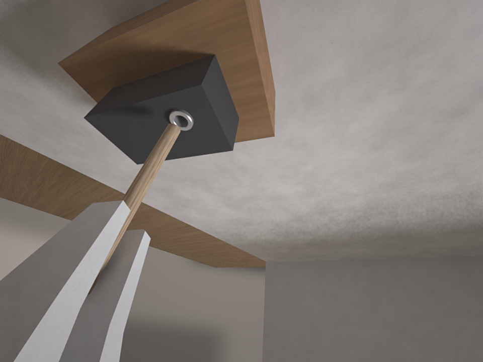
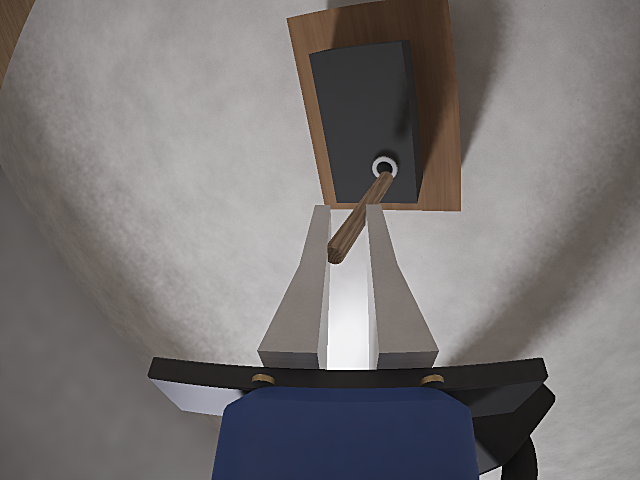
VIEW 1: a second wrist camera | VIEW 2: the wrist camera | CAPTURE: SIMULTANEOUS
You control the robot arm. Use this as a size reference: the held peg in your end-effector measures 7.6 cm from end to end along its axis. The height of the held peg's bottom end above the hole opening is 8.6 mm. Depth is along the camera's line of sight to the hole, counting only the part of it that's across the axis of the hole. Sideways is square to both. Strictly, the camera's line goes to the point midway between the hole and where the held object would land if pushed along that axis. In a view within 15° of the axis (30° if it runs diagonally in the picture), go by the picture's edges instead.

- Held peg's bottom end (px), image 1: x=174, y=127
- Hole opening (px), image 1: x=180, y=121
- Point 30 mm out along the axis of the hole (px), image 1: x=161, y=162
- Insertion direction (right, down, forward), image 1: [0.11, -0.81, 0.57]
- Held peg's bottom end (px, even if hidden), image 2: x=386, y=177
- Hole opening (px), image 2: x=384, y=169
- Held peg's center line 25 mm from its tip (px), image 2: x=374, y=195
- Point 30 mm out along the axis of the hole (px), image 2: x=371, y=195
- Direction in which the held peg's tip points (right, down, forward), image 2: [0.37, -0.46, 0.81]
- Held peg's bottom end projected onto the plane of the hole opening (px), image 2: x=389, y=170
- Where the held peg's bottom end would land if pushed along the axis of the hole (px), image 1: x=179, y=117
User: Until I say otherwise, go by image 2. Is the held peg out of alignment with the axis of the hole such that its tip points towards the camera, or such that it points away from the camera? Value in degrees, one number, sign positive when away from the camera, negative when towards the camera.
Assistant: +4.9
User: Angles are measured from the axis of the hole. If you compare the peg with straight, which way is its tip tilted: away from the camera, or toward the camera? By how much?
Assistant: Away from the camera, 4.9 degrees
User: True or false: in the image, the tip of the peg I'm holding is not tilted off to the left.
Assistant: True
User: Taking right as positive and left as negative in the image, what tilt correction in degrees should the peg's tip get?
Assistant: -3.8°
